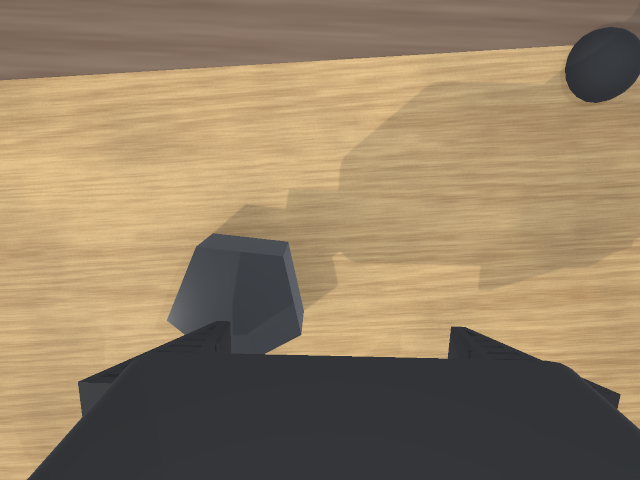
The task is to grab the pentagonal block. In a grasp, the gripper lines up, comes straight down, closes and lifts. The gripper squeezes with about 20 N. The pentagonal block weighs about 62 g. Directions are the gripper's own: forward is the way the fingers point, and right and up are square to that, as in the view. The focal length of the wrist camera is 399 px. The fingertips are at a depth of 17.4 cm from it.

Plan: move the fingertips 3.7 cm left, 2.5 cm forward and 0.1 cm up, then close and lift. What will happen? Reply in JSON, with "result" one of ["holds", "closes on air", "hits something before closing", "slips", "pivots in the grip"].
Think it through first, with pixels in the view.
Open fingertips: (167, 310) and (358, 315)
Their height above the table: 1.1 cm
Way in: clear.
The fingers overlap it by 1.6 cm from their tips.
Width at the pads: 6.1 cm
Once gripped, the pads press on it head-on.
Weight: about 62 g
Center of mass: (241, 296), 1.0 cm horizontally from the middle of where it's gripped
The pads can hold that.
Answer: {"result": "holds"}

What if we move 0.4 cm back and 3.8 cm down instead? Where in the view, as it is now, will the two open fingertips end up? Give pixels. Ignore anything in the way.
(231, 420) and (443, 425)
